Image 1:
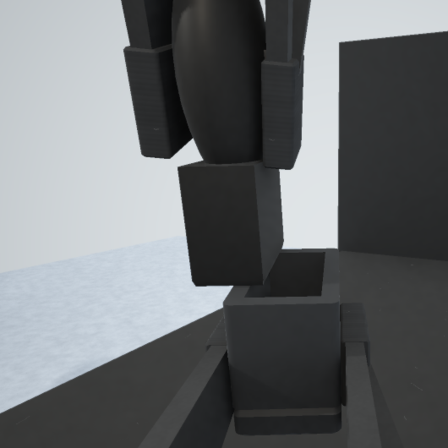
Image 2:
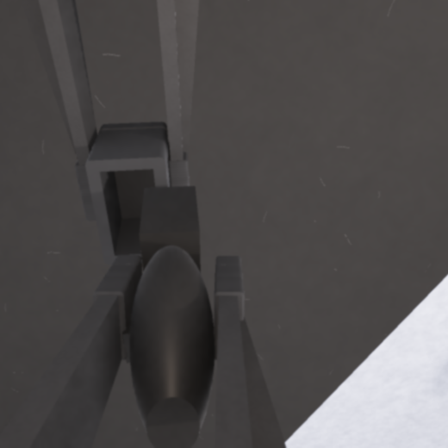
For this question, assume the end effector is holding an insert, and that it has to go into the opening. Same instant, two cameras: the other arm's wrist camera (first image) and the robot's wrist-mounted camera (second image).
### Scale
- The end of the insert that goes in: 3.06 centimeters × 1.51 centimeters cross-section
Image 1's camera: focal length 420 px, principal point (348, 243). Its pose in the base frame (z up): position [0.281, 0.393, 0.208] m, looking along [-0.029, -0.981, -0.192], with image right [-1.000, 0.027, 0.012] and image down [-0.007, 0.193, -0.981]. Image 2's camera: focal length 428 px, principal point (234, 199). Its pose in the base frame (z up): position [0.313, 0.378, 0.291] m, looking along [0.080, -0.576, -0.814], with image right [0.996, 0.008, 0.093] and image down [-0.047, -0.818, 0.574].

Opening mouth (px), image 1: (290, 271)
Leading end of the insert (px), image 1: (245, 264)
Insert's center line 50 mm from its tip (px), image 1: (225, 44)
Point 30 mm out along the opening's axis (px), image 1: (284, 141)
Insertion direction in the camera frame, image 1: [0.01, 0.96, 0.27]
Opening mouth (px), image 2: (132, 214)
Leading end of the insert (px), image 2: (172, 226)
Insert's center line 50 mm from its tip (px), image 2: (173, 352)
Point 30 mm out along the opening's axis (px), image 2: (122, 278)
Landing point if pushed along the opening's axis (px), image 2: (172, 226)
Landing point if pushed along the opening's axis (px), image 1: (245, 265)

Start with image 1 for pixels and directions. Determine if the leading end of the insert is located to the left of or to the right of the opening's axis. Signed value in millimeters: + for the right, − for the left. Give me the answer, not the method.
-10.8

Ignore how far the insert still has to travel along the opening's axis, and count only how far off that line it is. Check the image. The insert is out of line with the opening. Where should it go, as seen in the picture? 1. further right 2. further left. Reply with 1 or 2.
1

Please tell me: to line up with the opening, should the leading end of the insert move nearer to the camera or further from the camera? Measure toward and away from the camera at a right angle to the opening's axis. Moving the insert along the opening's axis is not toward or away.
Nearer

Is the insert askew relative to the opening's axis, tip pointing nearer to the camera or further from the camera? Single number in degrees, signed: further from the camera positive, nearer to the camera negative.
+0.3

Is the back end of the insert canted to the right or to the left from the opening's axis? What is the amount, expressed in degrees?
Left, 0.5 degrees

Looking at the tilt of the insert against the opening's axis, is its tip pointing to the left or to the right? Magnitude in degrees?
Right, 0.5 degrees

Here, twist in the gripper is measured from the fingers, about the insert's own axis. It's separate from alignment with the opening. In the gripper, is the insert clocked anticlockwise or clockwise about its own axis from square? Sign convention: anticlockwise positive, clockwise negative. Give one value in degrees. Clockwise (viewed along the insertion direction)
-0.1

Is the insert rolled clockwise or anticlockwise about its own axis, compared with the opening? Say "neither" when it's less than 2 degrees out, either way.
neither

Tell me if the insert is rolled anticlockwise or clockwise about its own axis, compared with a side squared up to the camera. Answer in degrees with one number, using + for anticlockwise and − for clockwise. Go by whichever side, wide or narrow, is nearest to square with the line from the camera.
-14.7
